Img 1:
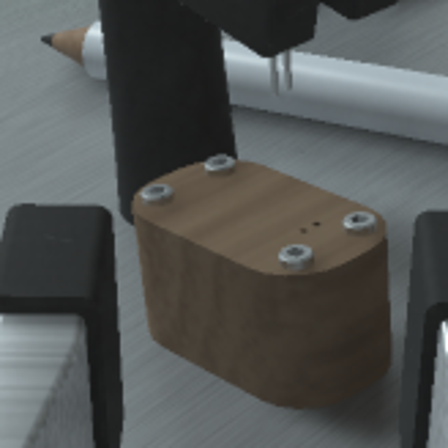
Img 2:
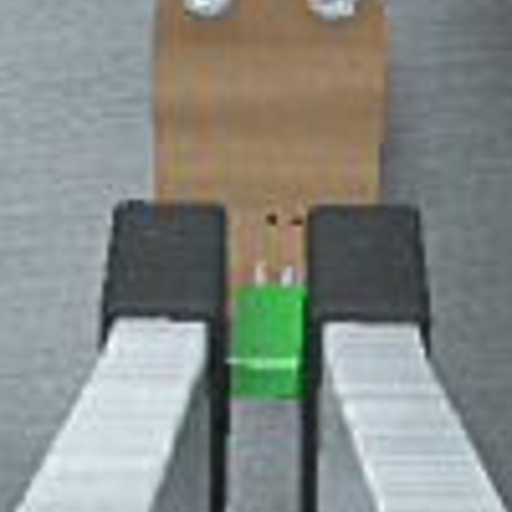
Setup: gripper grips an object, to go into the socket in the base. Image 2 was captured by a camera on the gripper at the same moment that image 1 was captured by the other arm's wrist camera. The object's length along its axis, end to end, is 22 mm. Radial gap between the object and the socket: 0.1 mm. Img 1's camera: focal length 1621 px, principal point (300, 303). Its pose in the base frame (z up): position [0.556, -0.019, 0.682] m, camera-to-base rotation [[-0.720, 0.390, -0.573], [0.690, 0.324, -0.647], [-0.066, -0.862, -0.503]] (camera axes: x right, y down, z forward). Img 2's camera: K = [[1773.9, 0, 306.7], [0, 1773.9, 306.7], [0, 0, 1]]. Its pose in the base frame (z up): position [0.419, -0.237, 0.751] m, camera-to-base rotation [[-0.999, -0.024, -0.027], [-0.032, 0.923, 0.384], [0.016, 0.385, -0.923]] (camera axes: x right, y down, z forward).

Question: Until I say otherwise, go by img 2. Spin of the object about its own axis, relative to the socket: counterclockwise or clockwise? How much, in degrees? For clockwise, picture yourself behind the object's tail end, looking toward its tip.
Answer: Can't tell exactly from this view: somewhere between 25° clockwise and 11° counterclockwise. I'd look again from closer, or from another side.
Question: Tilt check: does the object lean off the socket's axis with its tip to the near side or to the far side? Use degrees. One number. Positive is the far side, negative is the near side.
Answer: -4
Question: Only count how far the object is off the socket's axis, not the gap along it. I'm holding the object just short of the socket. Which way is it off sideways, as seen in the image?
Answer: Left.
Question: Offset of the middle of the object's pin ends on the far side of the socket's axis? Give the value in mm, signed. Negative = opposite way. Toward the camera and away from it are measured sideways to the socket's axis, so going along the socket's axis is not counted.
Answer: -3
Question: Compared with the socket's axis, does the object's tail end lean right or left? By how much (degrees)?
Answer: Left, 2°
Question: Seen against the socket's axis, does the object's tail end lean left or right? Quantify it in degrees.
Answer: Left, 2°
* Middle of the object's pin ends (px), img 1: (282, 92)
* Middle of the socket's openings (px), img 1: (310, 227)
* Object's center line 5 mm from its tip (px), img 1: (280, 59)
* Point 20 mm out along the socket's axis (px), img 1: (301, 97)
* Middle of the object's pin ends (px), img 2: (274, 268)
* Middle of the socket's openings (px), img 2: (284, 222)
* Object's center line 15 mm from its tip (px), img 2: (266, 341)
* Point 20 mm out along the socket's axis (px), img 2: (285, 293)
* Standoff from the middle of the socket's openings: 21 mm
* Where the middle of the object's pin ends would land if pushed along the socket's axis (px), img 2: (274, 197)
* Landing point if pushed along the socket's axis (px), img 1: (292, 224)
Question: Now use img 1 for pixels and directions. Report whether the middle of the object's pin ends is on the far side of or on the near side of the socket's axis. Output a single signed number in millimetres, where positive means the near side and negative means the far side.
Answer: -1
